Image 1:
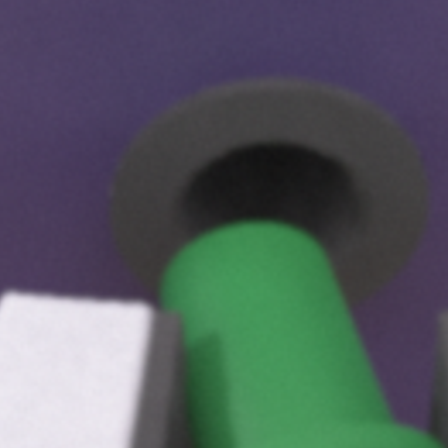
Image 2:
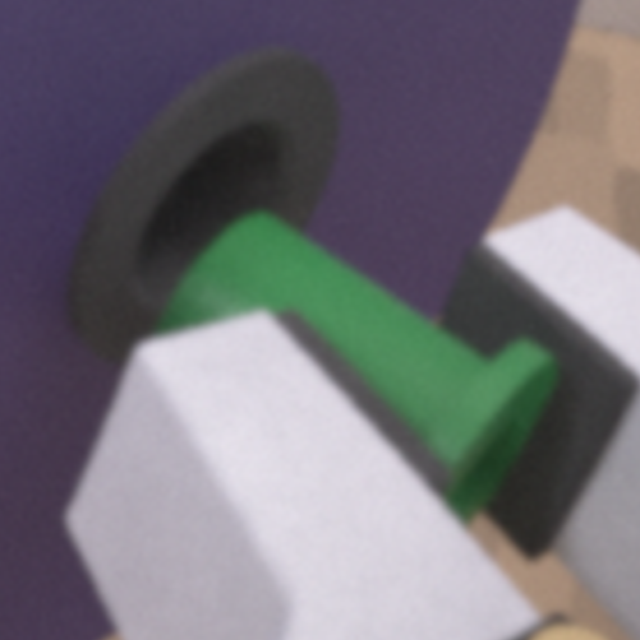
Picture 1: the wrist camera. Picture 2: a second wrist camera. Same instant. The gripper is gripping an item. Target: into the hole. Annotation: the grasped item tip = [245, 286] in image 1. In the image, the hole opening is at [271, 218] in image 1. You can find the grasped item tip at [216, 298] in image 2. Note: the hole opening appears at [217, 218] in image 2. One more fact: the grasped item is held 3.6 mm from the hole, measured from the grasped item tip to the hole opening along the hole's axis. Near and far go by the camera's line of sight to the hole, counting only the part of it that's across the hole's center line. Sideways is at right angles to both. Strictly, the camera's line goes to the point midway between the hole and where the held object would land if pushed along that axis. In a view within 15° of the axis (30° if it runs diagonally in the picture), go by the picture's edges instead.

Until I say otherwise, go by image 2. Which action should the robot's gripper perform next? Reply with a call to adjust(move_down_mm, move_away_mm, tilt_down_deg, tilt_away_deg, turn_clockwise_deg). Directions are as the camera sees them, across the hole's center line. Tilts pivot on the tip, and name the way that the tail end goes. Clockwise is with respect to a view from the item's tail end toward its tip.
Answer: adjust(-3.4, -0.2, 5, -6, 0)
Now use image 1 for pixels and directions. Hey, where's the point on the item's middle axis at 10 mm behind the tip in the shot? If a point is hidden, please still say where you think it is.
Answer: [279, 397]
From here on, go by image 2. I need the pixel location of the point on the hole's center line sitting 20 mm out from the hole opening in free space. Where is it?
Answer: [438, 408]
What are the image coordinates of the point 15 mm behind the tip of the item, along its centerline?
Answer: [399, 434]
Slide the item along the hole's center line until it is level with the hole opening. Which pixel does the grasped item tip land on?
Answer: [181, 265]
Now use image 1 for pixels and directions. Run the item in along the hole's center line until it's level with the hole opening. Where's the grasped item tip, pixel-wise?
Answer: [242, 251]
